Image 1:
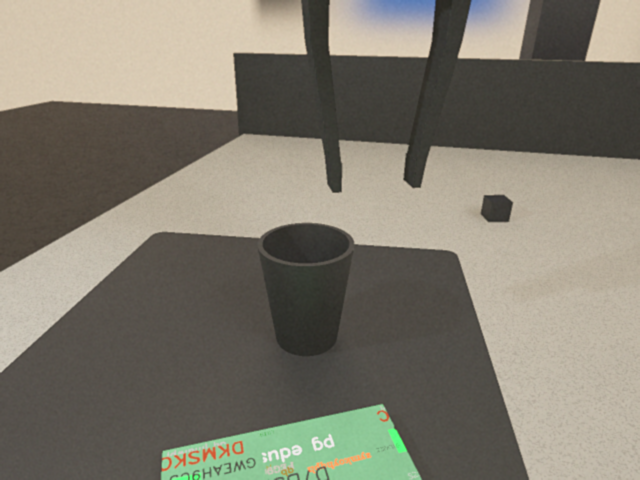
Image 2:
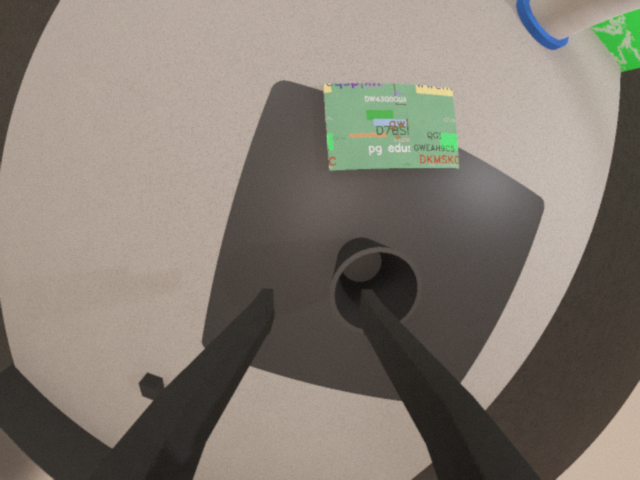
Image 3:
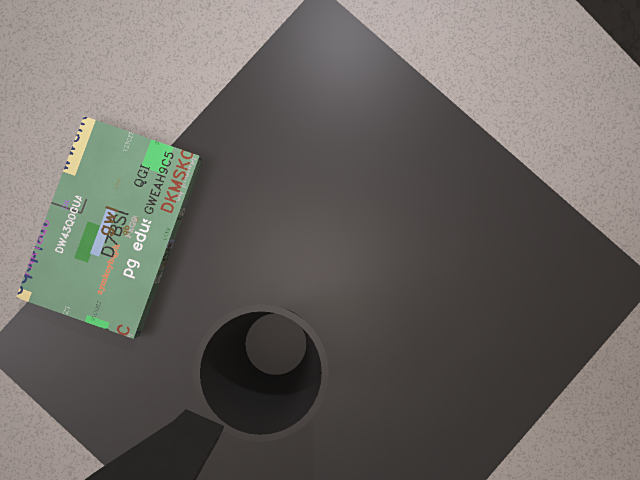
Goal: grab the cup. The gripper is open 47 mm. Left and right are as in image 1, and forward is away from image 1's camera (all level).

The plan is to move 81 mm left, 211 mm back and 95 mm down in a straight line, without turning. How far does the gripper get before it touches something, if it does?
All the way
